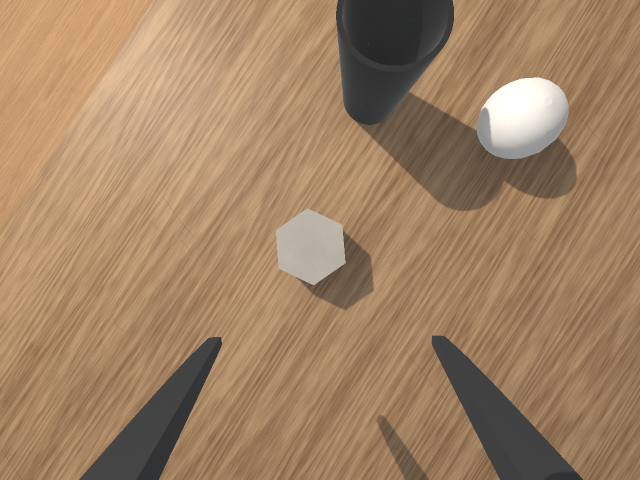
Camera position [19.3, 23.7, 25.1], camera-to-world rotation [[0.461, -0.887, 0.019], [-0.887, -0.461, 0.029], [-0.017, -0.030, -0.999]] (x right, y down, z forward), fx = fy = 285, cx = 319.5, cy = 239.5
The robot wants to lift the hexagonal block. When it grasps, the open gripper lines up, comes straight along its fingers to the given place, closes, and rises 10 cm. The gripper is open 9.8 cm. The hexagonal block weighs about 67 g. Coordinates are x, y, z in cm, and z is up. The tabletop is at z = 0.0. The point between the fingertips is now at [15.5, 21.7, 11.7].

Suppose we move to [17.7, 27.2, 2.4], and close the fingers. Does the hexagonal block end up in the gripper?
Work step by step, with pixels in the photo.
Open fingertips: [215, 247] and [338, 245]
Their height above the table: 2.4 cm
Way in: a finger hits the hexagonal block at [338, 251].
Answer: No

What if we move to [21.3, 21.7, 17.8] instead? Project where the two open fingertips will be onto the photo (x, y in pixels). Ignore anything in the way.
[239, 218] and [625, 212]

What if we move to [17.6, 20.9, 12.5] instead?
[252, 312] and [476, 310]

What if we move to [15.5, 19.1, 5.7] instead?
[288, 330] and [433, 329]

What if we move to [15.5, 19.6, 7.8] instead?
[275, 336] and [439, 335]
